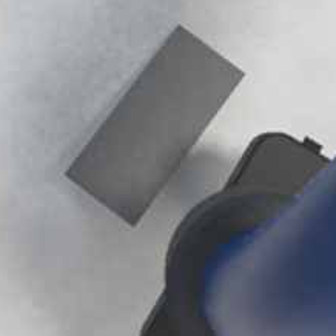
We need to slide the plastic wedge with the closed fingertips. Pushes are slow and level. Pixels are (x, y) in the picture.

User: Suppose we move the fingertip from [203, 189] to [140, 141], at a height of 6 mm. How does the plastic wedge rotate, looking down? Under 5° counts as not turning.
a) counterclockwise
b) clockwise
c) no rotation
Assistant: c
